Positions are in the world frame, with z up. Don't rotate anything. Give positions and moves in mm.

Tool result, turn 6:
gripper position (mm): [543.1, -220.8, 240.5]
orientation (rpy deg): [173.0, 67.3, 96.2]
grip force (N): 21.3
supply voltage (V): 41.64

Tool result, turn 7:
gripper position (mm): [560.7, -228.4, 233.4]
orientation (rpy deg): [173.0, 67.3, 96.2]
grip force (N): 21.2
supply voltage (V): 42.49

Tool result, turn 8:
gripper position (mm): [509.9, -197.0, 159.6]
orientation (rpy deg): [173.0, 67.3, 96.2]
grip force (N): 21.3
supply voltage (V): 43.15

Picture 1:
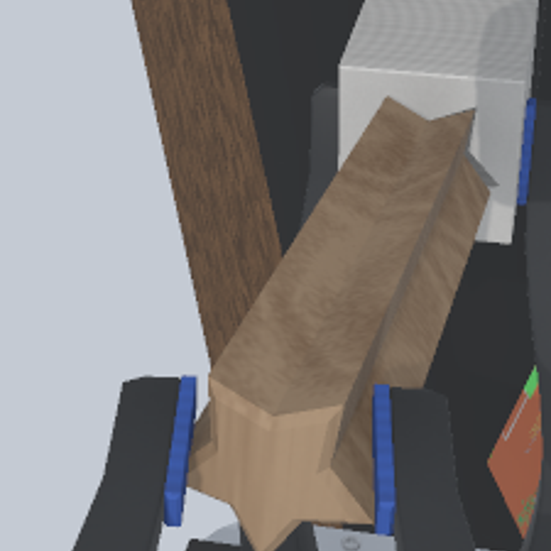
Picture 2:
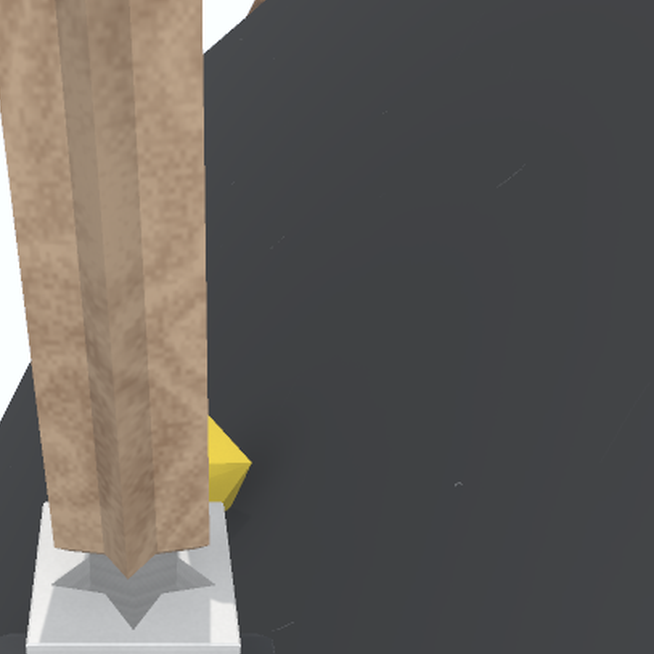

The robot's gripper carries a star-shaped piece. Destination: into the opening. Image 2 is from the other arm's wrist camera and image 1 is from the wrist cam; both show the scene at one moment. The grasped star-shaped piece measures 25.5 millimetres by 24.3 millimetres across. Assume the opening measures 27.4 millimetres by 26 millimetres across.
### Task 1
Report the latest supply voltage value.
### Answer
43.15 V

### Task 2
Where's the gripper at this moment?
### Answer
[509.9, -197.0, 159.6]

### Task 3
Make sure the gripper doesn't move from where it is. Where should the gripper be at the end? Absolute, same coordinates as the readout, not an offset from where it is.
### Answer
[509.9, -197.0, 159.6]
